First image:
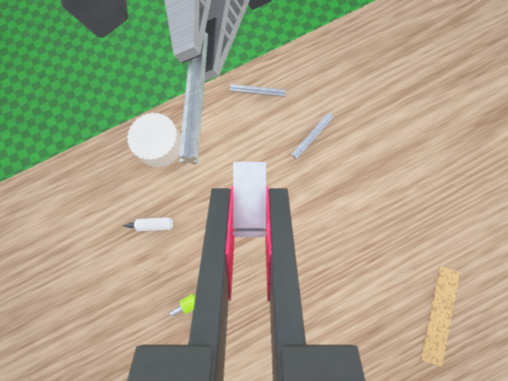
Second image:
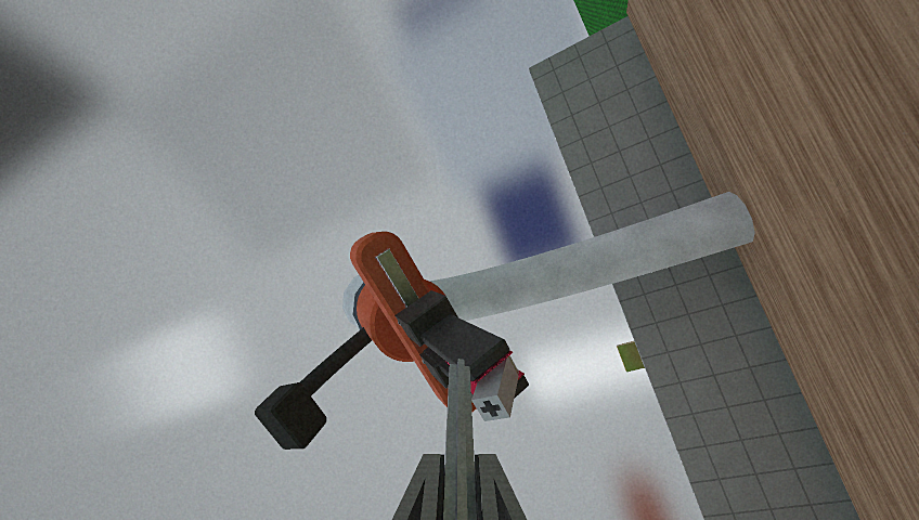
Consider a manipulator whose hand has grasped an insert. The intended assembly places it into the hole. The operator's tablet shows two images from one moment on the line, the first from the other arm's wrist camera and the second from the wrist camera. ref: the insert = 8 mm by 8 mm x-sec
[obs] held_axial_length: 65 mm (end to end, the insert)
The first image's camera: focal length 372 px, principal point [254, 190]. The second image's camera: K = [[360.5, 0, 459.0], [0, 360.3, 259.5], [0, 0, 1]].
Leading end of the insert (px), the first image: [188, 160]
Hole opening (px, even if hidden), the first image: [249, 164]
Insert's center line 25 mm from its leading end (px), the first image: [193, 107]
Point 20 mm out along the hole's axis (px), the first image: [249, 115]
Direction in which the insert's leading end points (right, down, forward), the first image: [-0.01, 0.91, -0.41]
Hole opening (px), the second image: [490, 408]
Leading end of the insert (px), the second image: [459, 367]
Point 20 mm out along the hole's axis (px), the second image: [479, 450]
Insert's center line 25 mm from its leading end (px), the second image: [459, 411]
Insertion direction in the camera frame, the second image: [0.28, -0.41, 0.87]
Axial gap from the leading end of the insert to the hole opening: 1.4 mm
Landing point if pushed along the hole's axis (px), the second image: [460, 365]
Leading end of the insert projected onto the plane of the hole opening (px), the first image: [188, 164]
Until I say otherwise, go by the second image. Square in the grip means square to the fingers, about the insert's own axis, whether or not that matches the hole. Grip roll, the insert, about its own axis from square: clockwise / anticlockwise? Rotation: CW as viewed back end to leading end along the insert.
Clockwise
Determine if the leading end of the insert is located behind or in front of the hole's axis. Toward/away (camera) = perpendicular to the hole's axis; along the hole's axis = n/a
In front
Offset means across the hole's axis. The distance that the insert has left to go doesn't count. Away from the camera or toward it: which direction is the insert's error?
Toward the camera.
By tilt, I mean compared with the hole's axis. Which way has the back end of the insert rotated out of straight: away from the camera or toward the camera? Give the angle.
Toward the camera, 12°
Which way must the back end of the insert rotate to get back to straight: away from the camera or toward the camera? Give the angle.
Away from the camera, 12°
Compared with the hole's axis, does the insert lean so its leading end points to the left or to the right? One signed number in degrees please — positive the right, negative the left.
-14
